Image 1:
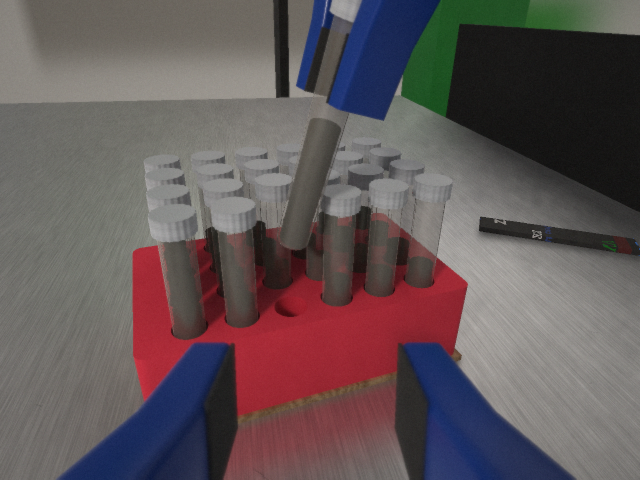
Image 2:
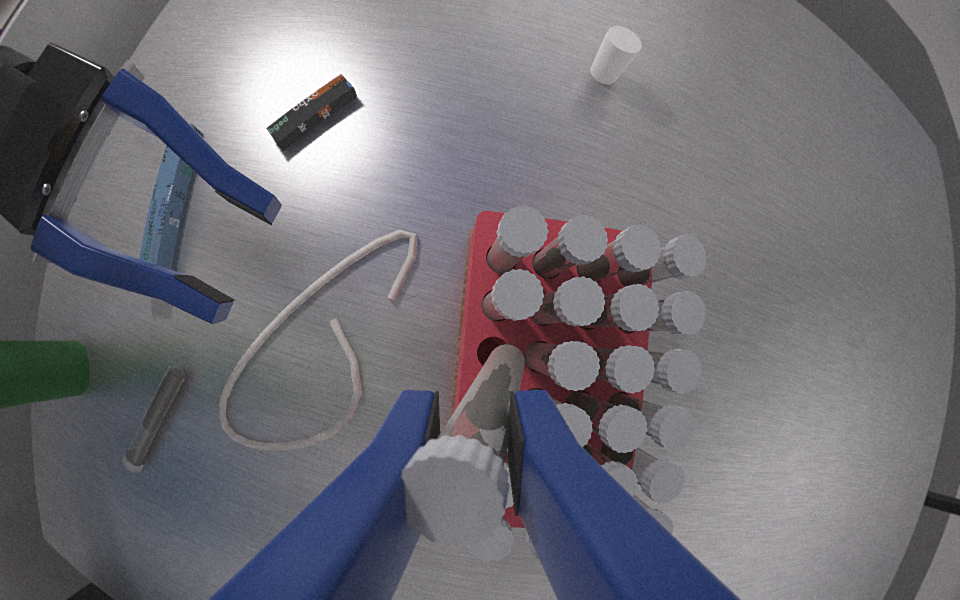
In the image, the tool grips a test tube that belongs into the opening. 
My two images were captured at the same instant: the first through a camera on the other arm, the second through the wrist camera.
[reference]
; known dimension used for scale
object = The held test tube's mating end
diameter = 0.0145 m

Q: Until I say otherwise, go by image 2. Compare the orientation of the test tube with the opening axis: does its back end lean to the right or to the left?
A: left

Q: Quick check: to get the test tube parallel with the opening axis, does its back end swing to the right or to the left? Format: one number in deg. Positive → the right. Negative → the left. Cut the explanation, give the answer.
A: +13.9

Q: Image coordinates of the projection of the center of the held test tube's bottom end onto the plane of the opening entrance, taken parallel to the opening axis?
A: (495, 356)

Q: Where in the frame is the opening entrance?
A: (493, 353)

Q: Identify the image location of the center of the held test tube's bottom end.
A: (506, 361)

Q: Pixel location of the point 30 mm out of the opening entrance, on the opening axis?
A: (502, 356)

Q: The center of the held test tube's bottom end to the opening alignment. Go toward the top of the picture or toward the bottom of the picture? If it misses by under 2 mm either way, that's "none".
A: none

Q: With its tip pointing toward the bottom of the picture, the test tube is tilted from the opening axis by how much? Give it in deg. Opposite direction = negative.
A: -8.8

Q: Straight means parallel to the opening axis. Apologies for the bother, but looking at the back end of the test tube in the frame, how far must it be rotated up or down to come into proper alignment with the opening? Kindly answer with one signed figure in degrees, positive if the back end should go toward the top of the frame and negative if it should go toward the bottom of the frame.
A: +8.8°

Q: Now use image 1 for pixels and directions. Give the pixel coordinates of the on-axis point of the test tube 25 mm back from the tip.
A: (305, 194)

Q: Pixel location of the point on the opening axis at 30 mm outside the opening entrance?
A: (290, 252)

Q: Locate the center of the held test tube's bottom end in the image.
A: (292, 240)

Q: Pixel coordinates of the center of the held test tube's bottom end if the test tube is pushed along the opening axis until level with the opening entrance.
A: (293, 304)

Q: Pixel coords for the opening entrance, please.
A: (291, 306)
